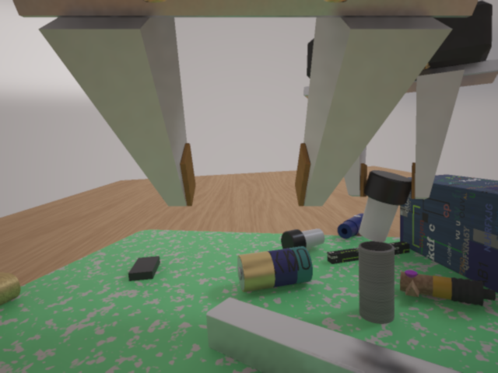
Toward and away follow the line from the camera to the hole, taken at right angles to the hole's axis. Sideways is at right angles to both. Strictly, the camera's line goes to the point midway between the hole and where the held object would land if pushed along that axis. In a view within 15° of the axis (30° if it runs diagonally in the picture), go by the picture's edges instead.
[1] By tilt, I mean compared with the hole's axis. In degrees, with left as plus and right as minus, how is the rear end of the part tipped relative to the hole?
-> -16°
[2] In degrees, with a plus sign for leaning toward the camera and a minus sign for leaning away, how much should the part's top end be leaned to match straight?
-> -3°
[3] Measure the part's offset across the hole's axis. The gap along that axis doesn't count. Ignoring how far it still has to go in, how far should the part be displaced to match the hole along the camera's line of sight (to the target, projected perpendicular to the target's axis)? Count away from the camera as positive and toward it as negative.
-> -4.5 mm
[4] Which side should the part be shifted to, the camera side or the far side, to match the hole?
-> The camera side, 4.5 mm.
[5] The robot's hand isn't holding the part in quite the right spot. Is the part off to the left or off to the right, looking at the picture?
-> It's off to the left.
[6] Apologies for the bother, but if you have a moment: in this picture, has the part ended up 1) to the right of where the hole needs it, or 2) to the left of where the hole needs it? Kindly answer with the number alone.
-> 2
